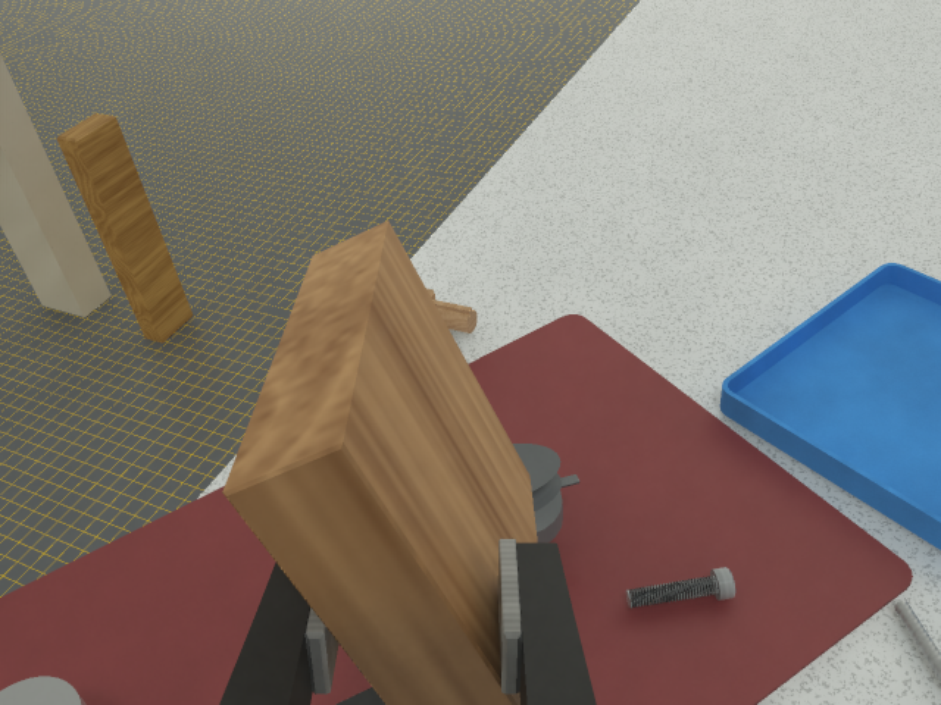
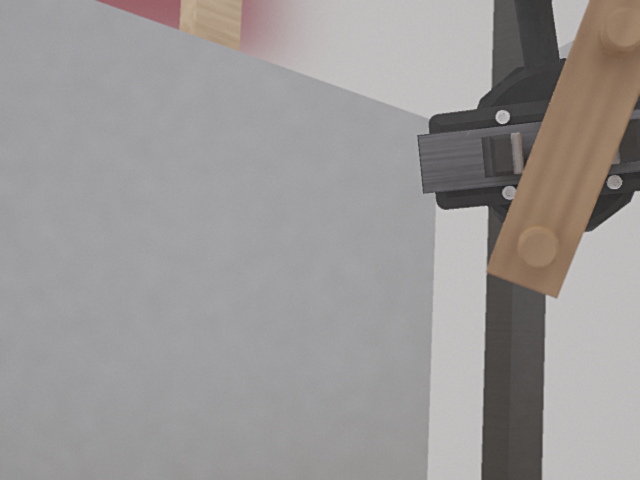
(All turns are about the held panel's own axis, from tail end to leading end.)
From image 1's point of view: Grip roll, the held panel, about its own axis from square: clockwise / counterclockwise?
counterclockwise
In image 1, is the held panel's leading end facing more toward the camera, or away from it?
away
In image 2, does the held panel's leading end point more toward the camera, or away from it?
toward
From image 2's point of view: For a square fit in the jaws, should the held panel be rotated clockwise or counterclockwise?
counterclockwise
